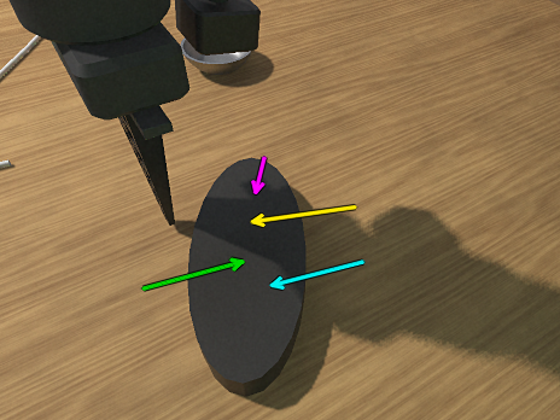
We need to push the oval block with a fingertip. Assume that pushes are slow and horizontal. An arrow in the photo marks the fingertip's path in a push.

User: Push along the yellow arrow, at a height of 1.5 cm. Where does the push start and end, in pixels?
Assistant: From (354, 207) to (253, 221)

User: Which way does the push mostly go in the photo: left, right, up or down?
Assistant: left

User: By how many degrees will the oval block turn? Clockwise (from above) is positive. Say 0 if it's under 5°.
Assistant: -19
